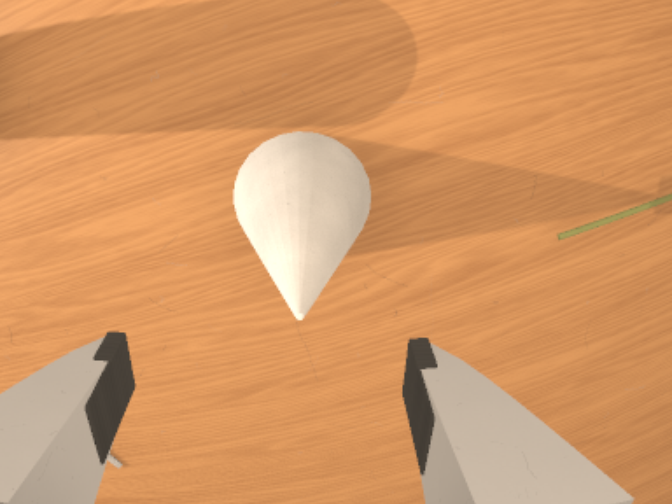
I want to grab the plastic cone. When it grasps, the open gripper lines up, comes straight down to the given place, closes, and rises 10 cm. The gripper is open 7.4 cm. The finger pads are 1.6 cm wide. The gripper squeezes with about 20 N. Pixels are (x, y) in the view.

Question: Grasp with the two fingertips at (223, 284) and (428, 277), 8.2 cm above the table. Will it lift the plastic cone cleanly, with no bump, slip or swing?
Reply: Yes.
